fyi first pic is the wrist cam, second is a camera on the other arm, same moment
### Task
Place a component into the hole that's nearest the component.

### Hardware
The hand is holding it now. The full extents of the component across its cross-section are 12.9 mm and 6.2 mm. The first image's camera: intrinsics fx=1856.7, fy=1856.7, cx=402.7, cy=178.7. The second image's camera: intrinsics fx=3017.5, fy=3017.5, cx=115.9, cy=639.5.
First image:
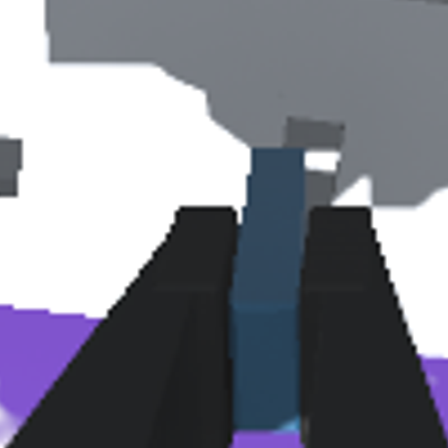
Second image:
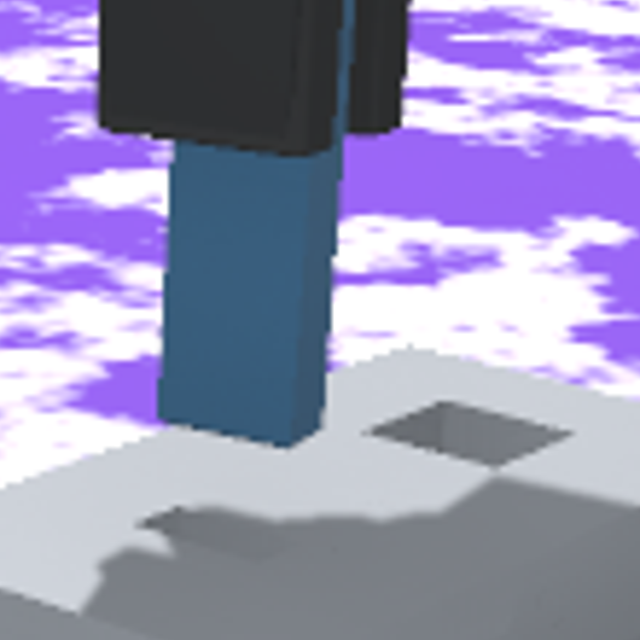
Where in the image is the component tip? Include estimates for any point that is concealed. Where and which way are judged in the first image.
(279, 200)

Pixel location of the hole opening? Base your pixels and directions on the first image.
(308, 174)

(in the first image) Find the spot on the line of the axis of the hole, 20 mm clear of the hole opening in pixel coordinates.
(306, 235)

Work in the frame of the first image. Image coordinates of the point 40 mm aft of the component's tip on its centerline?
(268, 346)

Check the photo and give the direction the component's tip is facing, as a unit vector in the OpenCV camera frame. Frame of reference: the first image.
[-0.04, -0.33, 0.94]

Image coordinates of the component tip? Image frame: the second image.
(239, 428)

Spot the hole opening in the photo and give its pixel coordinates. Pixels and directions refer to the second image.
(217, 533)

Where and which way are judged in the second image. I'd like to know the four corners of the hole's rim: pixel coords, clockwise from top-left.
(131, 524), (178, 506), (304, 543), (257, 563)

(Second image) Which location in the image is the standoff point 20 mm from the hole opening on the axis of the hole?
(231, 308)

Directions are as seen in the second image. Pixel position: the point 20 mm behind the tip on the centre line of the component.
(254, 199)

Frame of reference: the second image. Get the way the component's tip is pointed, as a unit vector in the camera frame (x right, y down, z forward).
[-0.05, 0.93, 0.37]

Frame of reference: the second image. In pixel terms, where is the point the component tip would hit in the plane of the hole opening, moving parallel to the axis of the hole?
(233, 523)

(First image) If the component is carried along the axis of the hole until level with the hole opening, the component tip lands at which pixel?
(281, 175)

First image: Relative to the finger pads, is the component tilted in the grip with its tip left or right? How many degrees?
left, 2 degrees

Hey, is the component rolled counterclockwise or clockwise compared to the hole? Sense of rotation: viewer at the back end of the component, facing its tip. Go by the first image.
counterclockwise

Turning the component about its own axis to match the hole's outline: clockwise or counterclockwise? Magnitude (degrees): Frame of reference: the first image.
clockwise, 8 degrees

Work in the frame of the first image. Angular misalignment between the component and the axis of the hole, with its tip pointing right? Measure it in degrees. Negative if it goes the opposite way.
0

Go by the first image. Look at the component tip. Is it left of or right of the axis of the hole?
left

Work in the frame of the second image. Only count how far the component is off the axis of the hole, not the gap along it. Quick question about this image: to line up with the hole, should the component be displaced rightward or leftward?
It should be displaced leftward.

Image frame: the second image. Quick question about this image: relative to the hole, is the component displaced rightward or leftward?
It's displaced rightward.
